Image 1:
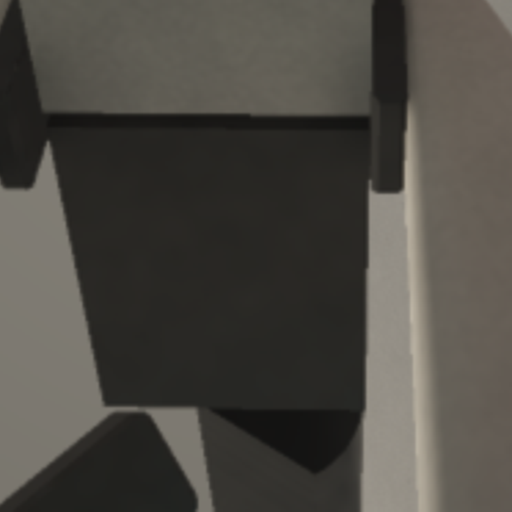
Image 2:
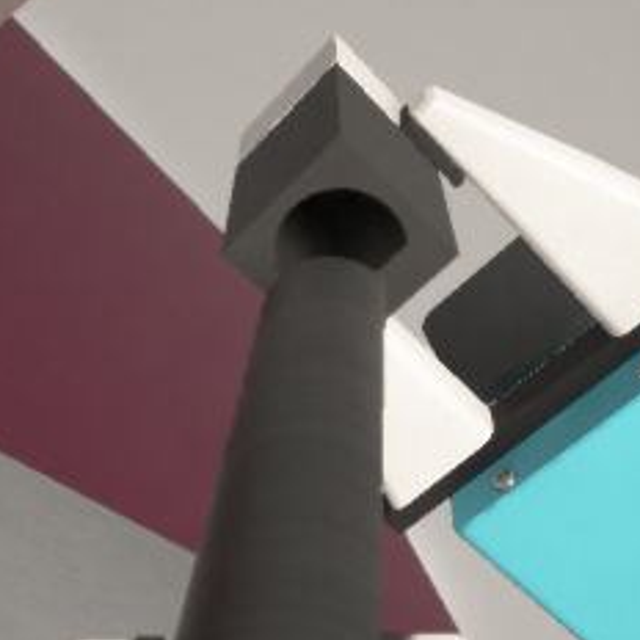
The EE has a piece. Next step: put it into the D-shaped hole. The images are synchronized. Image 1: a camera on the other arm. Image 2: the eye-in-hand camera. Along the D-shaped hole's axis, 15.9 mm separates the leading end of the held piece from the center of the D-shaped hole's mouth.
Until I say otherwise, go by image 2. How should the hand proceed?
Swing the piece's rear end 3° right and 4° farther from the camera, pivoting on its tip. Turn it 29° clockwise, as seen from its rear end. Move the piece 2 mm right and 2 mm closer to the camera. Then guide it straight in.
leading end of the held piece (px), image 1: (280, 393)
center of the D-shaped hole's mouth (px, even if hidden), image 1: (246, 292)
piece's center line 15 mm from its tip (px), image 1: (284, 458)
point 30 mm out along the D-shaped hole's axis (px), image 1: (259, 460)
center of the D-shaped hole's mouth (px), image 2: (340, 255)
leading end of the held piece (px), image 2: (330, 324)
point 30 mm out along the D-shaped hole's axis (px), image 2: (344, 362)
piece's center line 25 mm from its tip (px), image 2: (319, 418)
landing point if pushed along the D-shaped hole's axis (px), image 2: (329, 271)
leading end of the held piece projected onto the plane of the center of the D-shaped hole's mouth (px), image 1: (274, 298)
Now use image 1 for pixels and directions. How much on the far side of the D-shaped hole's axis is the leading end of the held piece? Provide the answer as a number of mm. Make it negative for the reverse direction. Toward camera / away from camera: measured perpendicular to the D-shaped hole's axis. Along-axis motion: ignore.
-1
